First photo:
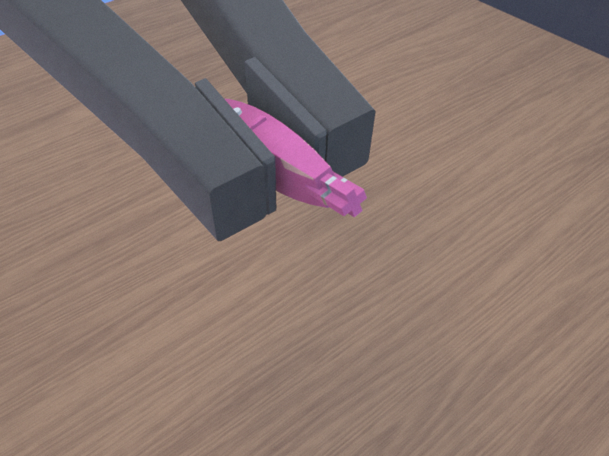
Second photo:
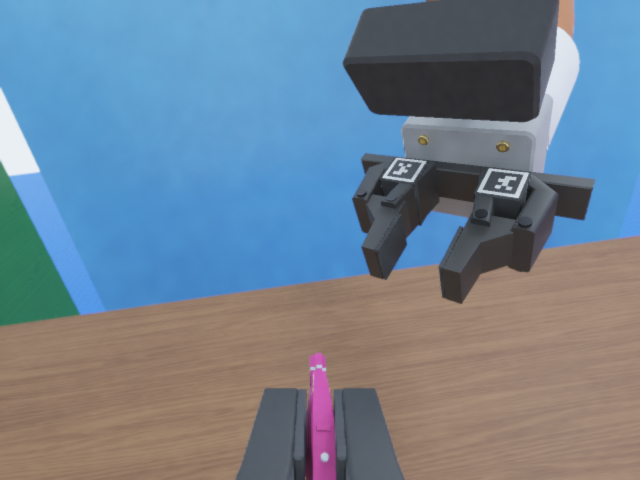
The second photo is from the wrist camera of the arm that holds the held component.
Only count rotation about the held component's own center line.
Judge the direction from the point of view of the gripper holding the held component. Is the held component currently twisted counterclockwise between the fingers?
No
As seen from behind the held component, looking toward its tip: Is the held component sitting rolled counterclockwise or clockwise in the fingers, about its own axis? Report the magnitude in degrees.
Clockwise, 10 deg
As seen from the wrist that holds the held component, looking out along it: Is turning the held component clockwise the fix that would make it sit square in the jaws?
No
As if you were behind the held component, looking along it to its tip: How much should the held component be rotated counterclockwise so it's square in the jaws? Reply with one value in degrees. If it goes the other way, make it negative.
+10
